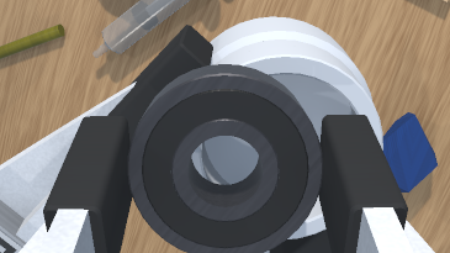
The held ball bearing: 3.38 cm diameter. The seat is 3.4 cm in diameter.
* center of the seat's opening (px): (284, 154)
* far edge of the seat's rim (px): (290, 224)
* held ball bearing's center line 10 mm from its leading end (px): (225, 168)
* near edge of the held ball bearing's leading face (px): (213, 64)
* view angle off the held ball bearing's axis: 16°
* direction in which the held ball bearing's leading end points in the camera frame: [0.01, -0.23, 0.97]
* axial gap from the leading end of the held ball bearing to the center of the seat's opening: 0.0085 m
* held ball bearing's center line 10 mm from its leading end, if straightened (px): (225, 176)
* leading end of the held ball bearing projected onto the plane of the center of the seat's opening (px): (225, 135)

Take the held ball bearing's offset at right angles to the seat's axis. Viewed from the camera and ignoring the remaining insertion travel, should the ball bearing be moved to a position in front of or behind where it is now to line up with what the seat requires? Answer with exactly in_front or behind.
behind

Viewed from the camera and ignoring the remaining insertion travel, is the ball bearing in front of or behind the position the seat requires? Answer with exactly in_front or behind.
in_front

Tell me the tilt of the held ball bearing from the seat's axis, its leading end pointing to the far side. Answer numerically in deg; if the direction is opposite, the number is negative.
8
